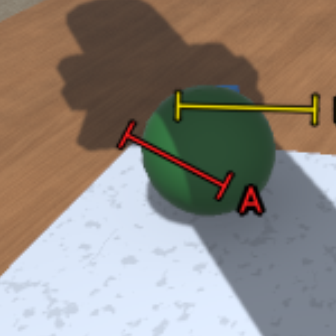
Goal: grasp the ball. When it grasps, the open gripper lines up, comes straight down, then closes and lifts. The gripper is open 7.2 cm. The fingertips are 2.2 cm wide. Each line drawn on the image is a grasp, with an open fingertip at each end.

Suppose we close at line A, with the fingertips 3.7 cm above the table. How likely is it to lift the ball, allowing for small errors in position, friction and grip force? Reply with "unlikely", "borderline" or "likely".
likely
